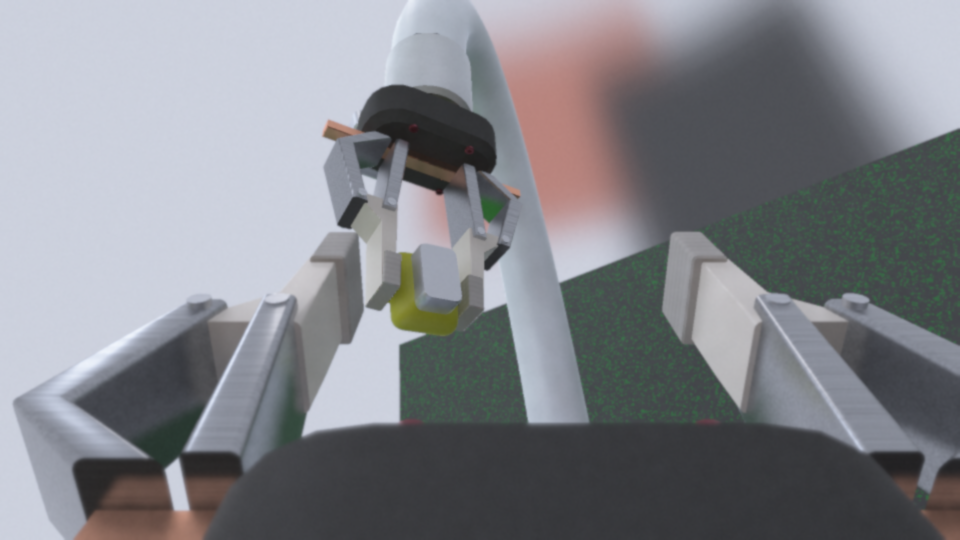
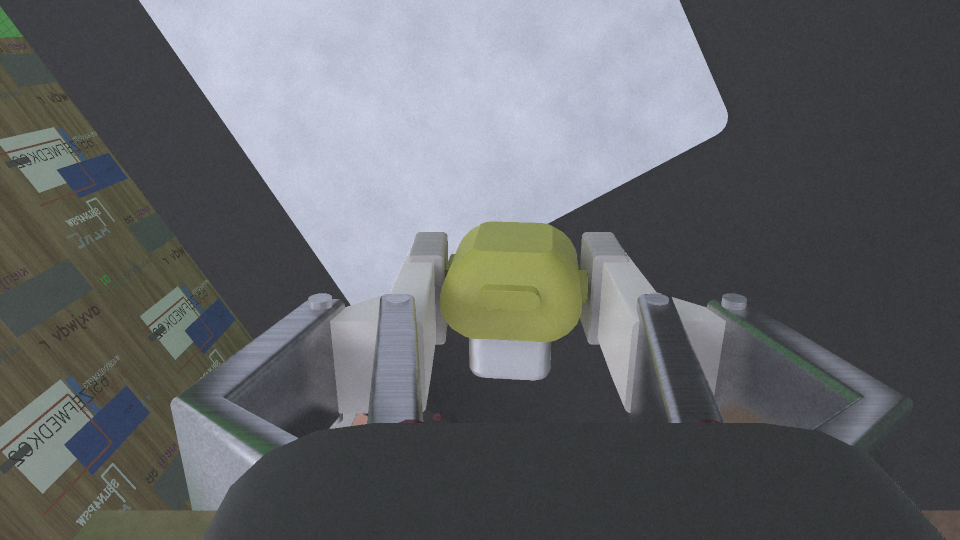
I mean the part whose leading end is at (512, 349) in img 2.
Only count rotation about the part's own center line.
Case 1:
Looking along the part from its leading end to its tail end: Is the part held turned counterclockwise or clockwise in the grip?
Counterclockwise
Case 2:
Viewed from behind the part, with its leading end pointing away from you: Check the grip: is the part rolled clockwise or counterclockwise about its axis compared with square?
Clockwise
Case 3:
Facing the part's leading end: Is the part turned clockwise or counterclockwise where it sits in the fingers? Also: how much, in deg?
6° counterclockwise
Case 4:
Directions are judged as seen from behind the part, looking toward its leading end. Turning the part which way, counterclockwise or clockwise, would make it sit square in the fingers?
Counterclockwise
